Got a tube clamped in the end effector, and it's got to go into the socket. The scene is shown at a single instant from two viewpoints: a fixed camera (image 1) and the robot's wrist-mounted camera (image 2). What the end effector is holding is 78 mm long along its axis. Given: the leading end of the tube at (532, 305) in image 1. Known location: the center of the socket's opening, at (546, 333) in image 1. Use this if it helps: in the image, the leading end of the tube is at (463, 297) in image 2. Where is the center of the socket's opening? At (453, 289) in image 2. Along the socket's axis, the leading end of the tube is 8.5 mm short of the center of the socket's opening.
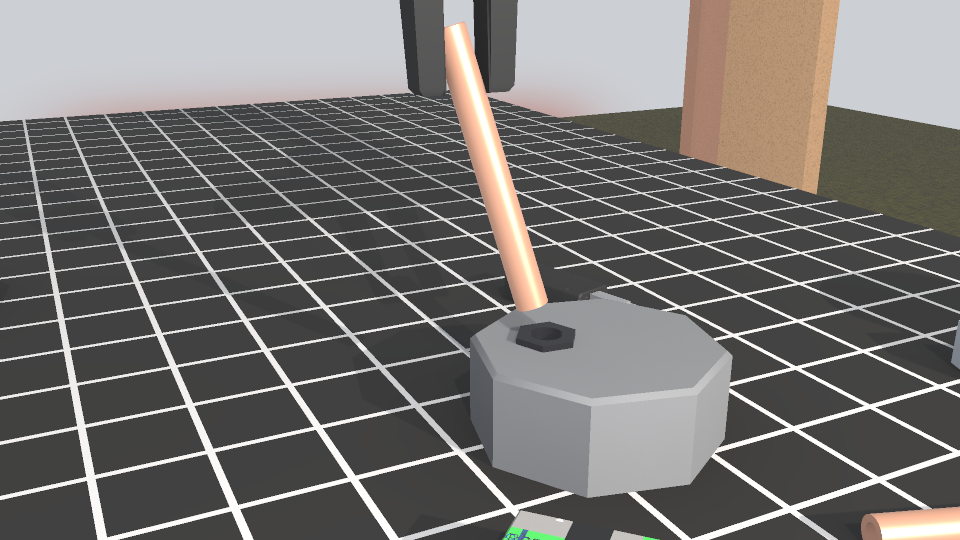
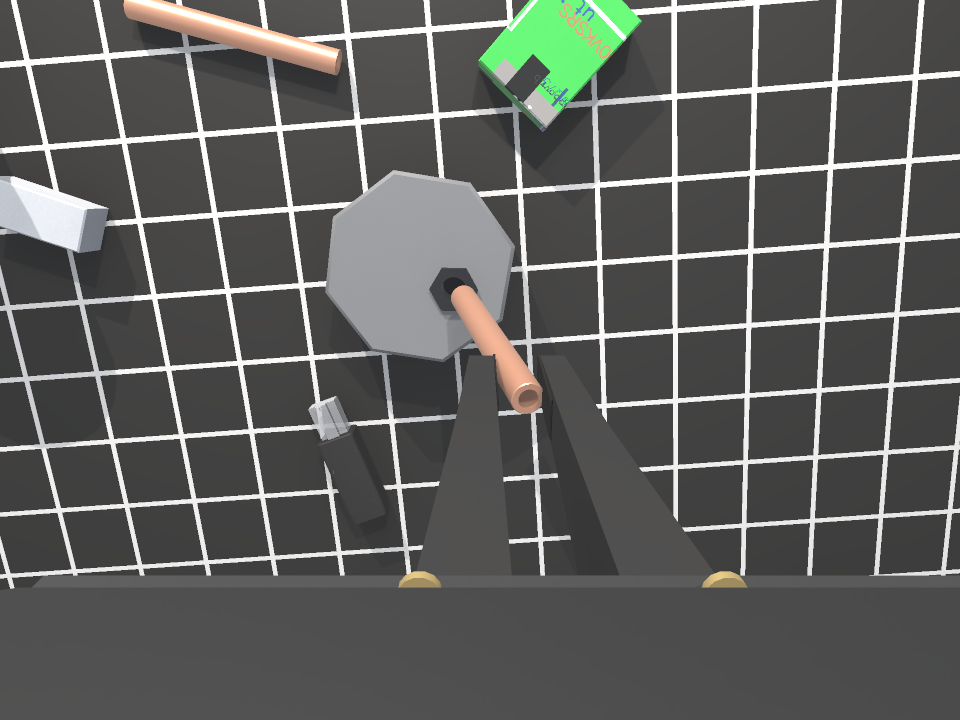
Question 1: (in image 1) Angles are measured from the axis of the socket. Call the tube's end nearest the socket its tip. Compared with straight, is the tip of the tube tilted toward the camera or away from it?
The tip is tilted 4° toward the camera.
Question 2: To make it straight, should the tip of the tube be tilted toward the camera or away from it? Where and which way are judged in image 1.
The tip should be tilted 4° away from the camera.
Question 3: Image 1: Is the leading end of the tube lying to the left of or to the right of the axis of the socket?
left
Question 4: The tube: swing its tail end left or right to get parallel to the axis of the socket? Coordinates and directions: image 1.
right
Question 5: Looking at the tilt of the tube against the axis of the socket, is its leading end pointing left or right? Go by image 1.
right
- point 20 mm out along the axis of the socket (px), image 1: (547, 265)
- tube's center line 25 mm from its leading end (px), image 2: (479, 323)
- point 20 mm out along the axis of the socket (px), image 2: (451, 297)
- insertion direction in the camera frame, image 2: [0.00, -0.25, 0.97]
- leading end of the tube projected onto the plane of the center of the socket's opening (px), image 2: (463, 294)
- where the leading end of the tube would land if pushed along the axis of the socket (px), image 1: (531, 333)
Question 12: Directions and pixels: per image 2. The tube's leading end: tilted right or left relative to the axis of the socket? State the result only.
left
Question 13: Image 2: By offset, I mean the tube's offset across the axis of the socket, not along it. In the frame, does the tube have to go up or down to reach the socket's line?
It has to go up in the frame.
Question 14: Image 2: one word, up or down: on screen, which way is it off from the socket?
down
